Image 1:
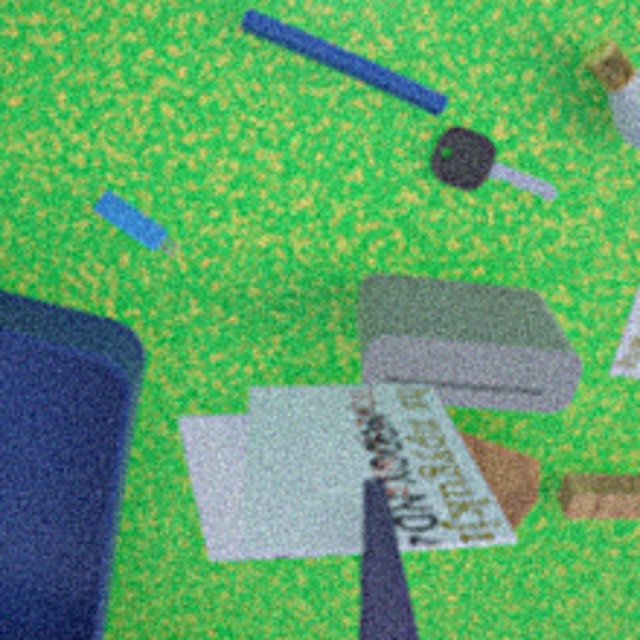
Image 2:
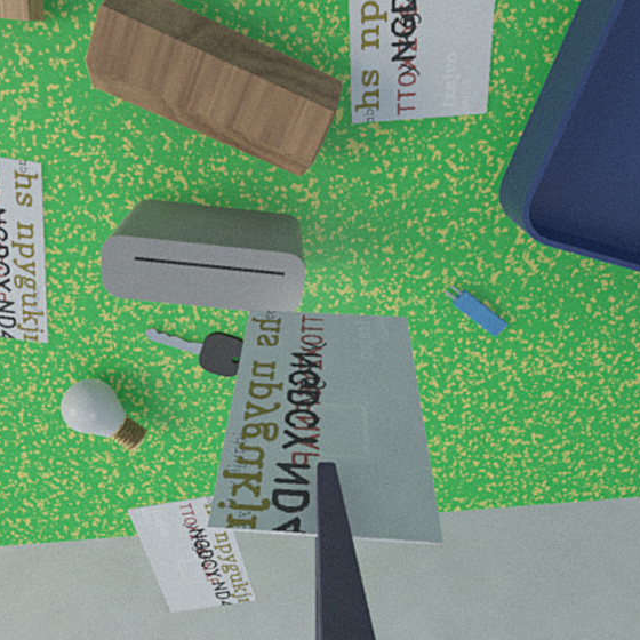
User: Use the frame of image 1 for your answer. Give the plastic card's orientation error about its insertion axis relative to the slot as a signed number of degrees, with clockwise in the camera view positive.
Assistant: -6°

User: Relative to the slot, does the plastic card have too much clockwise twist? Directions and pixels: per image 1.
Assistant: No.

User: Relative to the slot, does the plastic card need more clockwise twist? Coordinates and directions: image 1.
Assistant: Yes.

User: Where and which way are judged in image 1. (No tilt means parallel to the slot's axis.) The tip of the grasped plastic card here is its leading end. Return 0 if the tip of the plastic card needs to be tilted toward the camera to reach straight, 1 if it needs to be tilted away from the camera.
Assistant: 0

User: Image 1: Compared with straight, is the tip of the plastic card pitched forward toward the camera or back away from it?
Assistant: The tip is pitched back away from the camera.

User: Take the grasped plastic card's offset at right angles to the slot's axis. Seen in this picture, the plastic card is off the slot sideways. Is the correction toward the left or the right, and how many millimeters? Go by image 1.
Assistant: Toward the right, 39 mm

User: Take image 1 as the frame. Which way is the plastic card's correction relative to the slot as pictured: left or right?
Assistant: Right

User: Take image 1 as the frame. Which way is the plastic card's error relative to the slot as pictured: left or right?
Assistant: Left

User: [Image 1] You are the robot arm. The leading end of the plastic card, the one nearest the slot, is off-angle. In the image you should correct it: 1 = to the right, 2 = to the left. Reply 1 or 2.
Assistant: 1

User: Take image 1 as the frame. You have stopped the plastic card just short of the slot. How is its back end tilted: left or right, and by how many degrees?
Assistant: Right, 6°

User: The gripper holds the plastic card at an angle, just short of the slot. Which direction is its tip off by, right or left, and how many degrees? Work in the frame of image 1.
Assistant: Left, 6 degrees

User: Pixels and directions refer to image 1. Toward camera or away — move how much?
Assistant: 20 mm away from the camera.

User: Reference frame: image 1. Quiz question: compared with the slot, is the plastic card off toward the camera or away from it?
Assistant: Toward it

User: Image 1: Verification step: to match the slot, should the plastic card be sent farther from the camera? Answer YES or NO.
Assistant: YES
